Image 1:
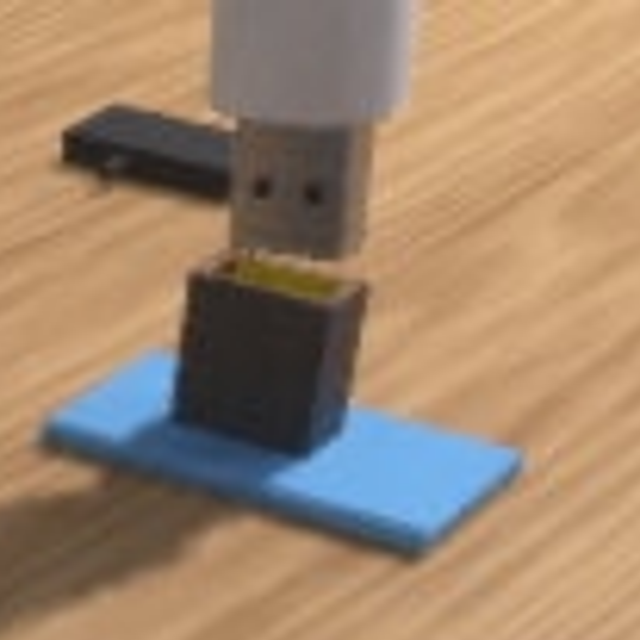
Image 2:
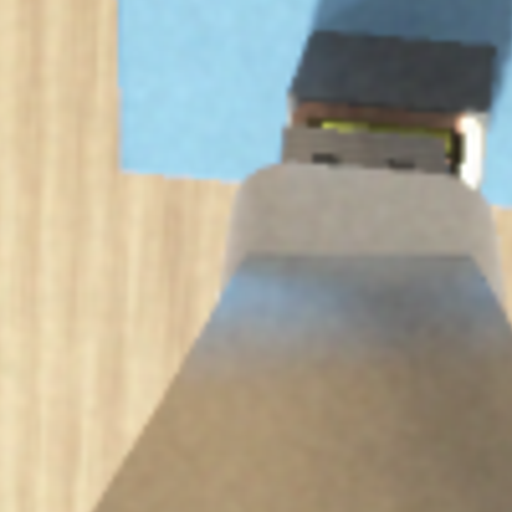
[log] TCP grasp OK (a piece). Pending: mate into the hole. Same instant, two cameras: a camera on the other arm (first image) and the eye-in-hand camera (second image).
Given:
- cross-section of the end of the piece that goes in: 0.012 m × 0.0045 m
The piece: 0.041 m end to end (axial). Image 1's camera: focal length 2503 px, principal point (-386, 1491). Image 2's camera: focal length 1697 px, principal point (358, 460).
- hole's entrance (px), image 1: (279, 277)
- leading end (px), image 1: (295, 249)
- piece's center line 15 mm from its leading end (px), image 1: (309, 71)
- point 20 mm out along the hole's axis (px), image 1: (316, 46)
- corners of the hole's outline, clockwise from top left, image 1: (210, 271), (234, 255), (349, 284), (325, 300)
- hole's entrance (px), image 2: (384, 152)
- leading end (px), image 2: (361, 158)
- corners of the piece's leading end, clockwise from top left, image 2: (282, 123), (445, 136), (438, 192), (278, 179)
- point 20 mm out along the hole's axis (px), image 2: (357, 273)
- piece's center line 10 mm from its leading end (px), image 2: (361, 219)
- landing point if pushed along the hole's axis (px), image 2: (365, 141)
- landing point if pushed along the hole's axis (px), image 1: (289, 283)
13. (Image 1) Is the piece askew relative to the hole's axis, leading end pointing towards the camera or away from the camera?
towards
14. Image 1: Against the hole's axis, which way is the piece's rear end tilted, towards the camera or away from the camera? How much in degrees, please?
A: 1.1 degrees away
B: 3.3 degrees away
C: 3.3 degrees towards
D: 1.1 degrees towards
B
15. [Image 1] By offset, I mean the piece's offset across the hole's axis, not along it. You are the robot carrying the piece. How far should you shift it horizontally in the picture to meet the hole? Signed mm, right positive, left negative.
-1.1 mm
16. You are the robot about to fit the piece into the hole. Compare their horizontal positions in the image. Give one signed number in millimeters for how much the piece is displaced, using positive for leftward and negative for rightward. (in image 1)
-1.1 mm
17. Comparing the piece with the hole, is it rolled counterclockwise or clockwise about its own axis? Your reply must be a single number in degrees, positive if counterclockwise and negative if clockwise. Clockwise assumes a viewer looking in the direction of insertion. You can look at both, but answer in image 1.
-2.1
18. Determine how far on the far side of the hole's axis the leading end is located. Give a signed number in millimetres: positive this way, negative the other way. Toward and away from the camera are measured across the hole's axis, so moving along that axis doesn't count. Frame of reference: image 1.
-1.3
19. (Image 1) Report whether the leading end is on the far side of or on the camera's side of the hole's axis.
camera's side
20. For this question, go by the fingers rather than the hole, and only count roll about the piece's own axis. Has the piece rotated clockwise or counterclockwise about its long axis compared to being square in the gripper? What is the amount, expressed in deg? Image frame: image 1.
clockwise, 5.0 degrees
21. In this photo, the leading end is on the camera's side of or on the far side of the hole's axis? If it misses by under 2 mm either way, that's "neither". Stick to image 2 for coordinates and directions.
neither
